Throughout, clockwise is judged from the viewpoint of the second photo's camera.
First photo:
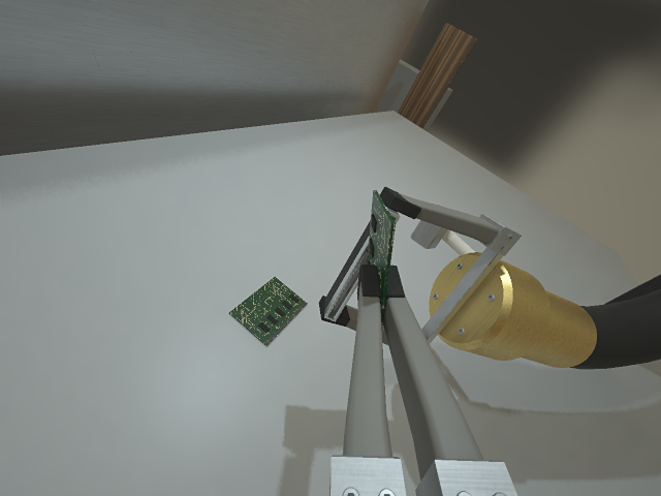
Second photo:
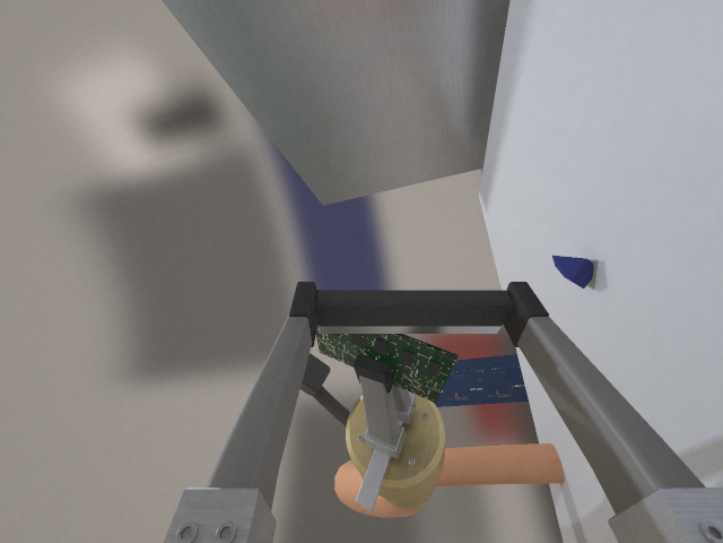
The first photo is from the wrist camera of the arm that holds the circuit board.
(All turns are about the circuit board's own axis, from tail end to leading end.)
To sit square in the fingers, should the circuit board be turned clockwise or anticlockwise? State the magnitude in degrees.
0 degrees

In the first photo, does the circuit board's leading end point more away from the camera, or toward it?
Away

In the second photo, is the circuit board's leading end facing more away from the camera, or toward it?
Toward
